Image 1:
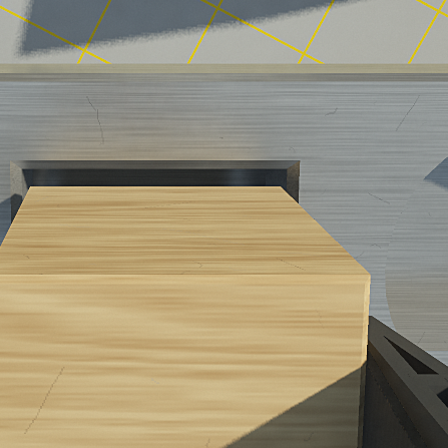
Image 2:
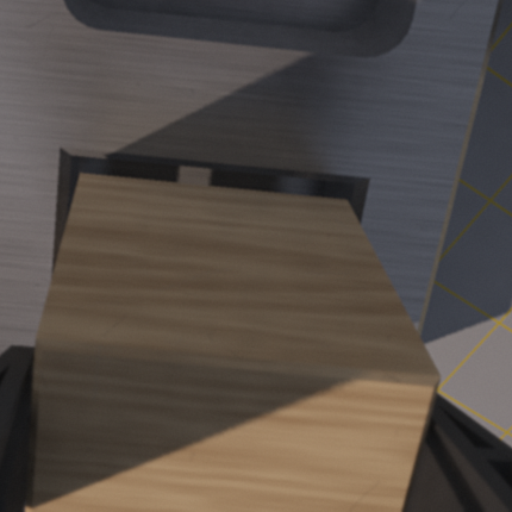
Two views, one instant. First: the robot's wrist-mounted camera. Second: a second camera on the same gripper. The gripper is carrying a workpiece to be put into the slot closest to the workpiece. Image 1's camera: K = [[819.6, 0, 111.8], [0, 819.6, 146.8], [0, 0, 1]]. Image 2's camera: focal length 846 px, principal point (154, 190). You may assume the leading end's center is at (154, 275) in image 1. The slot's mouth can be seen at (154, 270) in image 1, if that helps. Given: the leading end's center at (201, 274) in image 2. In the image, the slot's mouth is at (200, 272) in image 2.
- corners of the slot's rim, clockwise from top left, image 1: (20, 170), (289, 170), (282, 366), (23, 366)
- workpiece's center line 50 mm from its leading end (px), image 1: (173, 388)
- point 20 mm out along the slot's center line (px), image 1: (159, 305)
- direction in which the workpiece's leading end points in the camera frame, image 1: [0.00, -0.15, 0.99]
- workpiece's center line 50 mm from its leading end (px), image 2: (216, 447)
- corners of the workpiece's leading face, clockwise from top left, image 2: (85, 176), (340, 202), (308, 363), (72, 340)
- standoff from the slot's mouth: 2 mm
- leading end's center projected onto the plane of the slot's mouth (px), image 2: (201, 270)
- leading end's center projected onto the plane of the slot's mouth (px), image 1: (153, 273)

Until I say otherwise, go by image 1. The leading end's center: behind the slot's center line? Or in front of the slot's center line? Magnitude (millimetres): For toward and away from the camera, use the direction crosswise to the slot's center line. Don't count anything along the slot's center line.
behind, 1 mm

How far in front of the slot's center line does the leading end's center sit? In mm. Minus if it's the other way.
-1

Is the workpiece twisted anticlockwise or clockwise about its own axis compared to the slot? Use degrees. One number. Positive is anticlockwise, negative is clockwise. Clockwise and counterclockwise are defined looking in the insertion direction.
0

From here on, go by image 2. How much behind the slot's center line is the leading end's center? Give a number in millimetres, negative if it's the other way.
-1
